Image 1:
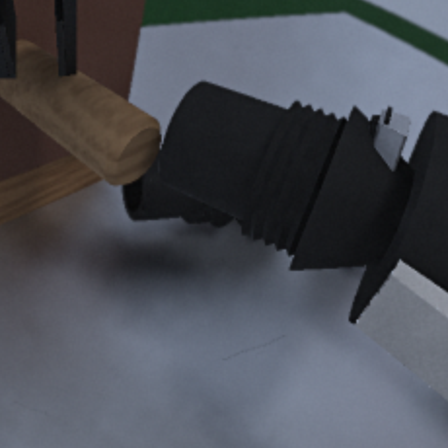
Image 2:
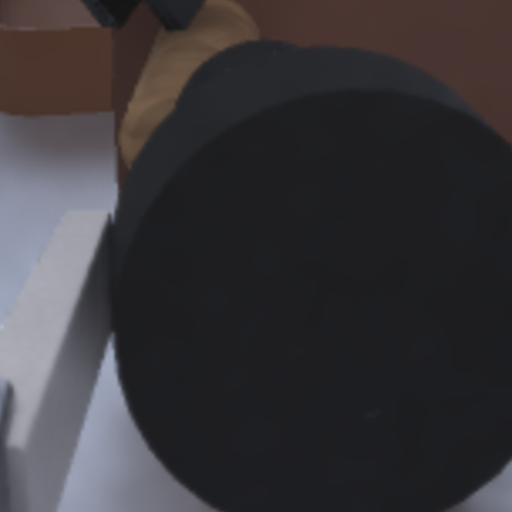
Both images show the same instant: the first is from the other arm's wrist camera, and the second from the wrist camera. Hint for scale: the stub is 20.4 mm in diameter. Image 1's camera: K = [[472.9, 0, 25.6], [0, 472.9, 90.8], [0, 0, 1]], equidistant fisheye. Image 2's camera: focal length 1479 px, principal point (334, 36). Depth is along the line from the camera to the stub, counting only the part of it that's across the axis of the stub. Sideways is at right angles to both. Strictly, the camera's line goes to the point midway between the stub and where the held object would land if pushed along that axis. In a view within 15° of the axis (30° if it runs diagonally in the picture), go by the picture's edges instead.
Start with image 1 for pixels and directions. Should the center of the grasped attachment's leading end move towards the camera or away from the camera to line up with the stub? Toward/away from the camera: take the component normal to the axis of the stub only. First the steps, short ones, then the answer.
Image 1: leading end at (187, 133), stub at (139, 156)
Image 2: leading end at (262, 129), stub at (180, 145)
Let g be the gap along the axis, d the offset away from image 1's camera, and s the offset downward in image 1
s ≈ -11.5 mm
In image 1 it looks 7.1 mm out along the axis: 0.87 g + 0.49 d + 0.03 s = 7.1
In image 2 it looks 11.7 mm across the axis (right is positive): 0.94 d - 0.35 s = 11.7
Solving: g = 4.0 mm, d = 8.2 mm
Final answer: Towards

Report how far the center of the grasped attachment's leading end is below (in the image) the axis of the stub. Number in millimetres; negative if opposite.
-11.5

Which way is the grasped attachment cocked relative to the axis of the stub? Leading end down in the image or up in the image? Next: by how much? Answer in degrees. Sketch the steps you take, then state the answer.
Leading end at (187, 133)
50 mm back along its center line: (367, 206)
If it were straight, that would be at (350, 239)
The difference has a component of 38.3 px up in the image
At about 4.5 px/mm, that's 38.3 / 4.5 = 8.5 mm
Its tail end leans asin(8.5 / 50) = 10° that way, so its leading end points down in the image
Final answer: 10 deg down

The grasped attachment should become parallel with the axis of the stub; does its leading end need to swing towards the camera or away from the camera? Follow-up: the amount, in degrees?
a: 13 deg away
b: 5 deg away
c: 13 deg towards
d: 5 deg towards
b
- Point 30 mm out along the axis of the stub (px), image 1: (233, 222)
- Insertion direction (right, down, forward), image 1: [-0.57, -0.42, 0.71]
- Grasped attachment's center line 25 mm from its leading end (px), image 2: (283, 174)
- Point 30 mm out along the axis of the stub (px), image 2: (159, 220)
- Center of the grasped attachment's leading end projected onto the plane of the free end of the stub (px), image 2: (263, 120)
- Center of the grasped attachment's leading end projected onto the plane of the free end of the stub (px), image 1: (176, 126)
